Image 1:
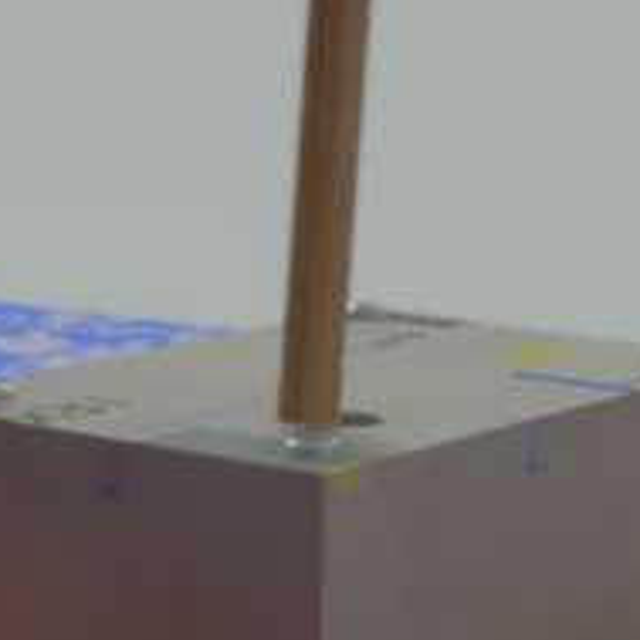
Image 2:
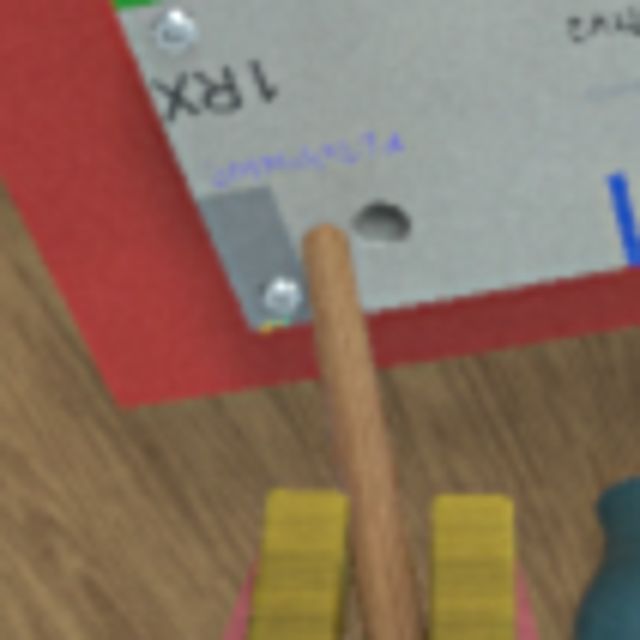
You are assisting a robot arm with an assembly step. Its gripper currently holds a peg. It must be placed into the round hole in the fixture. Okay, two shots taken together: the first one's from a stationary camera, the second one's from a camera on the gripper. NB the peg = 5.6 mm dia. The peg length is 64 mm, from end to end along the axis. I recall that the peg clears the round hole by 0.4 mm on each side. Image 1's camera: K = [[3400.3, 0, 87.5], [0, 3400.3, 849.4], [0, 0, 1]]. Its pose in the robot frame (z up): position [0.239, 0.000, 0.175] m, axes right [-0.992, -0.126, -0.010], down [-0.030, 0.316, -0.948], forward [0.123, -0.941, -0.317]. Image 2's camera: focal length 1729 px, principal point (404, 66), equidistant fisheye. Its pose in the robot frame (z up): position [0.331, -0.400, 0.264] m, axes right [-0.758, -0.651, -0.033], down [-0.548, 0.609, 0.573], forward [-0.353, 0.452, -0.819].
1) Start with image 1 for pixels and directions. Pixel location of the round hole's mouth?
(349, 419)
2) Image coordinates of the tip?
(307, 424)
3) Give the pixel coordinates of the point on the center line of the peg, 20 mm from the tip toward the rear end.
(325, 191)
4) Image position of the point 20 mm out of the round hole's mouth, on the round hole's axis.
(352, 192)
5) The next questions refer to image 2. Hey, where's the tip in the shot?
(324, 244)
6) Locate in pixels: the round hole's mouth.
(381, 226)
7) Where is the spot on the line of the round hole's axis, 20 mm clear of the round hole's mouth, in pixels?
(373, 349)
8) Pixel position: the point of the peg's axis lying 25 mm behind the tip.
(348, 381)
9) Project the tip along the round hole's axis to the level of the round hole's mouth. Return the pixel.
(324, 240)
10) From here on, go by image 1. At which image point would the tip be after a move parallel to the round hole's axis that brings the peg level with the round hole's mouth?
(307, 432)
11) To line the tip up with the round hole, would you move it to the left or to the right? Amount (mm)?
Right, 3.7 mm
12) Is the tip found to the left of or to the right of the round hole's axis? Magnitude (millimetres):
Left, 3.7 mm
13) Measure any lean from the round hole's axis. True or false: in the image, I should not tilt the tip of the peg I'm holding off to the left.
True
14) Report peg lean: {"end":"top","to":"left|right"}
{"end":"top","to":"right"}
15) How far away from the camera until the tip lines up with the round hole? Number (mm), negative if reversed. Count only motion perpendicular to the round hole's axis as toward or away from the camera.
5.8
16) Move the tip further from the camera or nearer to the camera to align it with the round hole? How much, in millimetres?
Further, 5.8 mm
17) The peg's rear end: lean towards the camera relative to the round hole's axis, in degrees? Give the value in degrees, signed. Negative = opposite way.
-11.2
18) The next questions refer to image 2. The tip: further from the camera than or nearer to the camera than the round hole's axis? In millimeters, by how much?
Further, 2.9 mm
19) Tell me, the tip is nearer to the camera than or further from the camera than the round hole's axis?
Further
